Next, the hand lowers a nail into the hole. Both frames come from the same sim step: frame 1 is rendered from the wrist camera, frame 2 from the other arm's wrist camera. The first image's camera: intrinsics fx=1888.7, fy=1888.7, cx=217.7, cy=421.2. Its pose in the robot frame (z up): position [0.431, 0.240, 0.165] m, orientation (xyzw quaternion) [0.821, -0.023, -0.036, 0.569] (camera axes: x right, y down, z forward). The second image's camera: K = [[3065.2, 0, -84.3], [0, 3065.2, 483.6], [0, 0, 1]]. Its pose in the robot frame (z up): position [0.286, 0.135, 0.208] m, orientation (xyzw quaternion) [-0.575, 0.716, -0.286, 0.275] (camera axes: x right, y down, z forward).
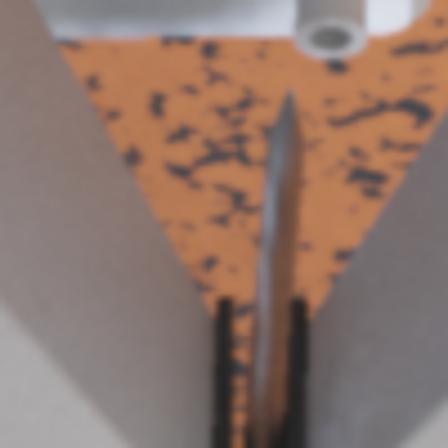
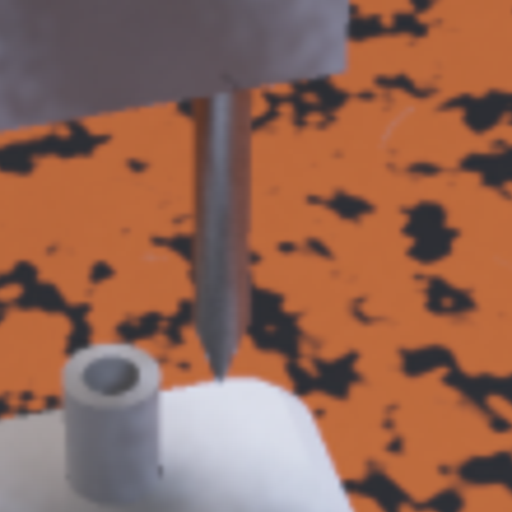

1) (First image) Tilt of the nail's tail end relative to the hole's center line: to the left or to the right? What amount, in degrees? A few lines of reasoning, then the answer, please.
Leading end at (290, 89)
30 mm back along its center line: (264, 413)
If it were straight, that would be at (283, 415)
The difference has a component of 18.3 px to the left
At about 12.41 px/mm, that's 18.3 / 12.41 = 1.5 mm
Its tail end leans asin(1.5 / 30) = 3° that way, so its leading end points to the right
Answer: left, 3°
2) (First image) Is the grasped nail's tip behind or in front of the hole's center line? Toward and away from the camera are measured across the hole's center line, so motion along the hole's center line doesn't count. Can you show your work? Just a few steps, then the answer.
The first image: leading end at (290, 89), hole at (331, 39)
The second image: leading end at (219, 381), hole at (111, 375)
Let g be the gap along the axis, d the offset away from the first image's camera, and s the offset to the right in the first image
s ≈ -3.4 mm
In the first image it looks 4.3 mm out along the axis: 0.85 g + 0.53 d + 0.01 s = 4.3
In the second image it looks 6.7 mm across the axis (right is positive): 0.99 d - 0.17 s = 6.7
Solving: g = 1.2 mm, d = 6.2 mm
Answer: behind
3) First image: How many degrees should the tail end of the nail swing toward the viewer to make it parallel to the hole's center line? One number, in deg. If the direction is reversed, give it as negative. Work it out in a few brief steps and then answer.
If it were straight, the nail would be seen about 59° from end-on
It's seen about 59° from end-on
Its tail end leans 59 - 59 = 0°
Answer: 0
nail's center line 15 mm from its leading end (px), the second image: (221, 197)
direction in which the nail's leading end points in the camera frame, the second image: [0.06, 0.69, 0.72]
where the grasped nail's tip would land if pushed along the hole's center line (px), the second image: (219, 396)
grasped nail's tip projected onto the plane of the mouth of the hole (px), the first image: (290, 77)
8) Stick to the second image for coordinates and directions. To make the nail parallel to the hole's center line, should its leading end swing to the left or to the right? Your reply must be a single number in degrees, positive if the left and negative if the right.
0
